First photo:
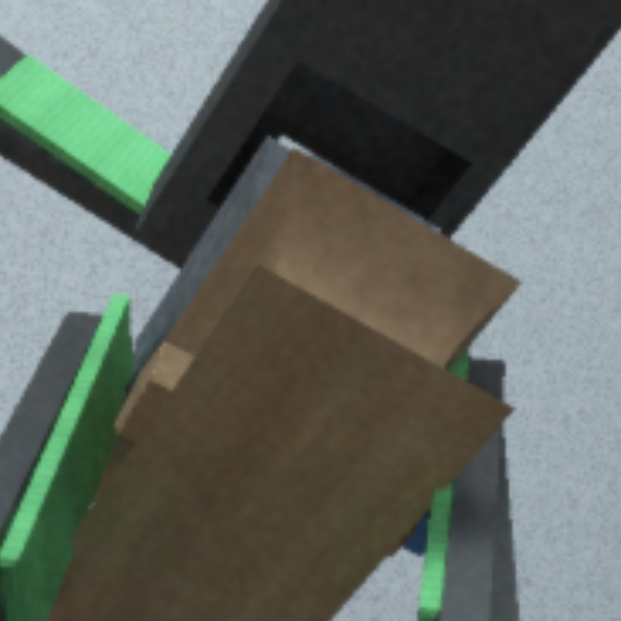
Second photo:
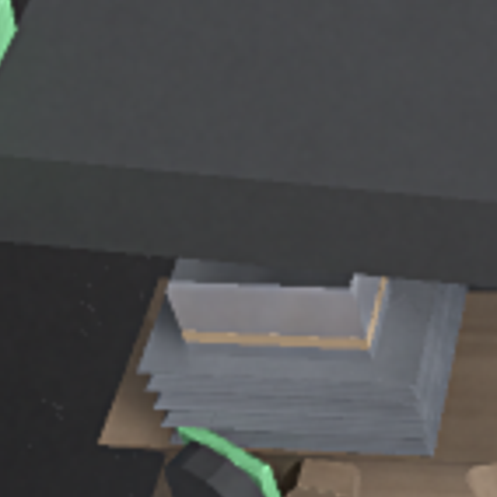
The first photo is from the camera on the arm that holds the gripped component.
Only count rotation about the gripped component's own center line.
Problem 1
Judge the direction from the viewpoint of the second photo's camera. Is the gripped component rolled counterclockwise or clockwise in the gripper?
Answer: counterclockwise

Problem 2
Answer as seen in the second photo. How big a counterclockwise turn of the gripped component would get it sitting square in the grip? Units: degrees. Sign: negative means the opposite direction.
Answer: -28

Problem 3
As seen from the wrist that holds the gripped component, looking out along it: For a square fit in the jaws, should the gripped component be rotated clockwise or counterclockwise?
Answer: counterclockwise
